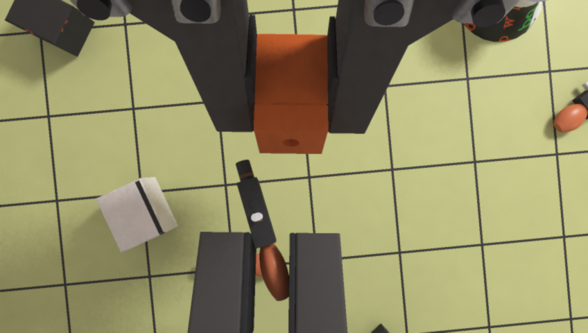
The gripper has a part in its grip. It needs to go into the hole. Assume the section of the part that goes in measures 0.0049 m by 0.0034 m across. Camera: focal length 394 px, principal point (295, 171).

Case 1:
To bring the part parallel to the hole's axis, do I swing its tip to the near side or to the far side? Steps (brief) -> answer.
If it were straight, the part would be seen about 75° from end-on
It's seen about 81° from end-on
Its back end leans 81 - 75 = 6° to the far side, so its tip points to the near side
So: far side

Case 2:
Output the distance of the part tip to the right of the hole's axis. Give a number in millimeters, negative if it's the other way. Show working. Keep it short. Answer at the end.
Tip at (242, 162), hole at (290, 142)
Gap along the axis ≈ 4.8 mm
Pushed straight in, it lands at (243, 142)
Its miss has a component of 47.6 px left
Scale that way ≈ 4.19 px/mm
Offset = 47.6 / 4.19 = 11.4 mm
So: -11.4

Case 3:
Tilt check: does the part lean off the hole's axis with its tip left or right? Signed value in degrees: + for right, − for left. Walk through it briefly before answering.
Tip at (242, 162)
30 mm back along its center line: (279, 286)
If it were straight, that would be at (236, 294)
The difference has a component of 42.2 px right
At about 4.5 px/mm, that's 42.2 / 4.5 = 9.4 mm
Its back end leans asin(9.4 / 30) = 18° that way, so its tip points left
So: -18

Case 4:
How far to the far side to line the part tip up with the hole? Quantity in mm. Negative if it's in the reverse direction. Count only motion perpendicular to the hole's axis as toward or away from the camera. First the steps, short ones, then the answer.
Tip at (242, 162), hole at (290, 142)
Gap along the axis ≈ 4.8 mm
Pushed straight in, it lands at (243, 142)
Its miss has a component of 1.3 px to the far side
Scale that way ≈ 1.32 px/mm
Offset = 1.3 / 1.32 = 1.0 mm
So: -1.0
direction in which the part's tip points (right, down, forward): [-0.29, -0.95, 0.10]
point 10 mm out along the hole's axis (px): (290, 183)
